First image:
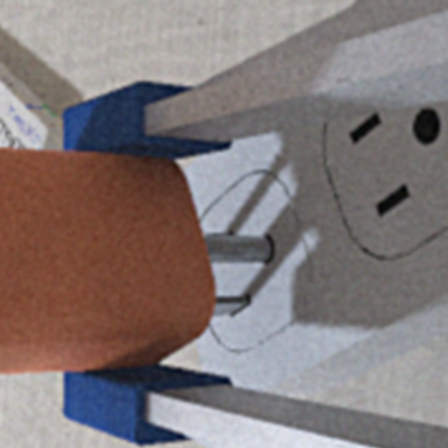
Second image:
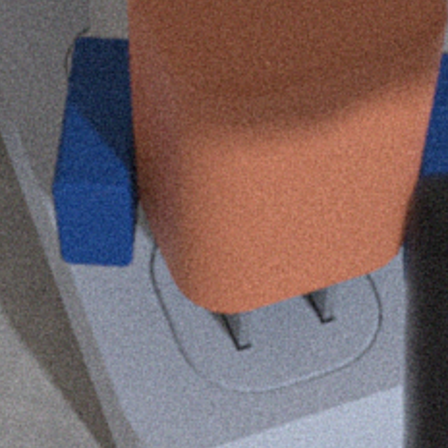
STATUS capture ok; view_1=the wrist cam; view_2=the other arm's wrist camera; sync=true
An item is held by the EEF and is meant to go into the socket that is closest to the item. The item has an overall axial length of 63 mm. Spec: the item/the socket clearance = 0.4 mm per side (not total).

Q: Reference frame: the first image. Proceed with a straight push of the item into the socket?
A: Yes. It's lined up and straight, so guide it straight in.
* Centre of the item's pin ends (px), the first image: x=245, y=262
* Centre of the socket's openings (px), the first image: x=246, y=262
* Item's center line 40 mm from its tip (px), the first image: x=50, y=263
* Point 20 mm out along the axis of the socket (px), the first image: x=156, y=262
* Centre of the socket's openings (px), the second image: x=263, y=286
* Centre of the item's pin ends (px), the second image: x=264, y=286
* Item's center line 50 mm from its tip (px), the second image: x=279, y=56
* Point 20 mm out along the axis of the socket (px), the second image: x=269, y=205
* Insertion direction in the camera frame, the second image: [0.04, 0.61, 0.79]
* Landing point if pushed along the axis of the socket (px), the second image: x=264, y=287
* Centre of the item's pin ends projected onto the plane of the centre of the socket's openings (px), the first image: x=246, y=262
